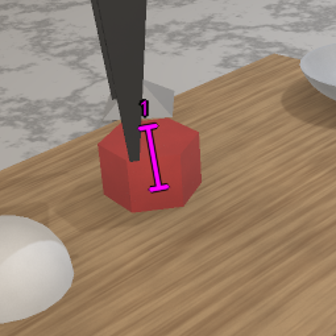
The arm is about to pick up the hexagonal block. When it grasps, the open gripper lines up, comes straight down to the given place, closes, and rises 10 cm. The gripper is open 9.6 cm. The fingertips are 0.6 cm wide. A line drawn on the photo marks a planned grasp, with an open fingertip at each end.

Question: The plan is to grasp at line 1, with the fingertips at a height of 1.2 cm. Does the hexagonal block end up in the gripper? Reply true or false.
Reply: false
